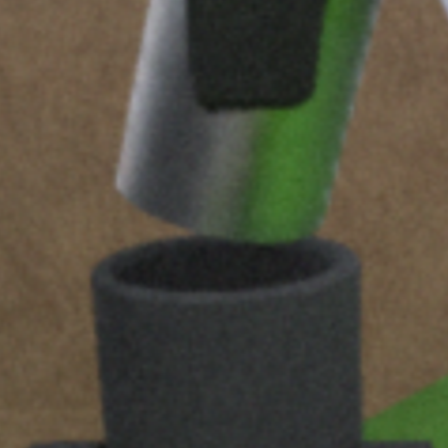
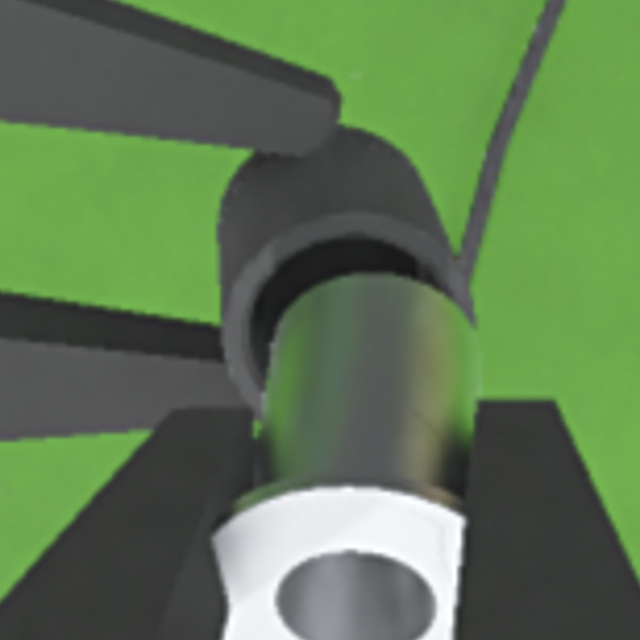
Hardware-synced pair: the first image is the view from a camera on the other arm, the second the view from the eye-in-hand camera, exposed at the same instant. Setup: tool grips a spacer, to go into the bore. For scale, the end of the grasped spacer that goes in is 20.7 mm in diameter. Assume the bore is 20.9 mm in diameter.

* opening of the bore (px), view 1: (224, 260)
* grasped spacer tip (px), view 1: (221, 196)
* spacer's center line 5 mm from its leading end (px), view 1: (231, 148)
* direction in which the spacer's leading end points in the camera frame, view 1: [-0.26, 0.82, 0.52]
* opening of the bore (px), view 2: (350, 333)
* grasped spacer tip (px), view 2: (375, 356)
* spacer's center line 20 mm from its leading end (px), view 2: (364, 497)
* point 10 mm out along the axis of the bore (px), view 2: (360, 376)
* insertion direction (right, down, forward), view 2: [-0.24, -0.52, 0.82]
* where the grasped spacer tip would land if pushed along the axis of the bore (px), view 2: (369, 331)
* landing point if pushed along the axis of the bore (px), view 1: (223, 255)
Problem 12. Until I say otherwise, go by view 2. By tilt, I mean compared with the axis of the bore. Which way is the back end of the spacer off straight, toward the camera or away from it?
Away from the camera, by 11°.
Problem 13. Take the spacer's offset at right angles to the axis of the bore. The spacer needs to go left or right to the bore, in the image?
Left
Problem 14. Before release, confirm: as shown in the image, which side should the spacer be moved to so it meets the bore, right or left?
Left
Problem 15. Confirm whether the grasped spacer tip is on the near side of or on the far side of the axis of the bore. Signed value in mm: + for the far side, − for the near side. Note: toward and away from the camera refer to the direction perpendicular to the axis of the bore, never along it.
0.4
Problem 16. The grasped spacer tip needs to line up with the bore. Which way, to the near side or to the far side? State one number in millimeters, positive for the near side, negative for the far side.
0.4
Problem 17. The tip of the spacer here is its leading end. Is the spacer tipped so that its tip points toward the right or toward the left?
Its tip points toward the right.
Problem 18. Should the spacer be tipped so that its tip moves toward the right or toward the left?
Its tip should move toward the left.
